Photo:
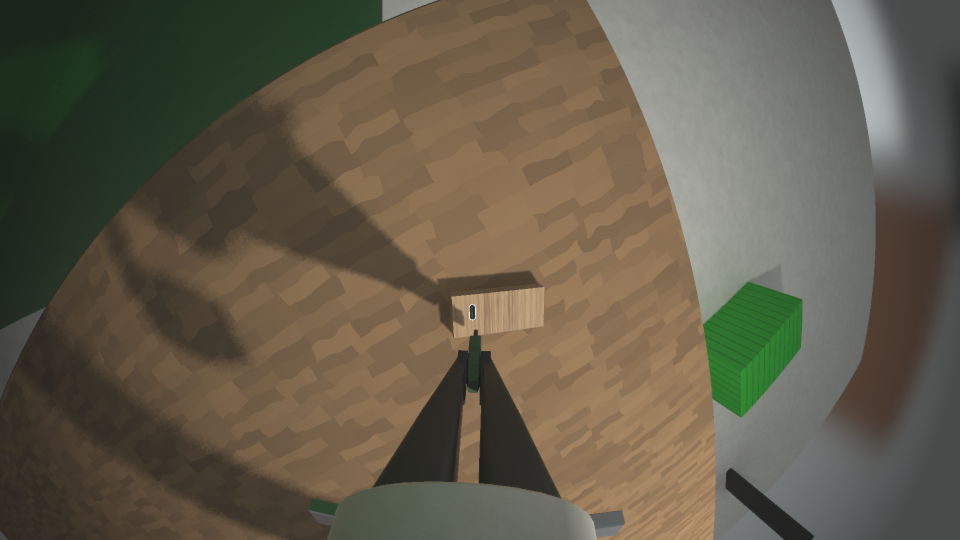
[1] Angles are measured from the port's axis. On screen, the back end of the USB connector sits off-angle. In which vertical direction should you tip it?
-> Up
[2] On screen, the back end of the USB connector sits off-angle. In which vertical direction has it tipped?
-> Down
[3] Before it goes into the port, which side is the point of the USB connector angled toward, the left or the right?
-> It's angled toward the right.
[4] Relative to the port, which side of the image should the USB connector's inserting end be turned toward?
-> Left
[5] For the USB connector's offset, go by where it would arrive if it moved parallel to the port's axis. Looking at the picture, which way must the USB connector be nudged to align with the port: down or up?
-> Up
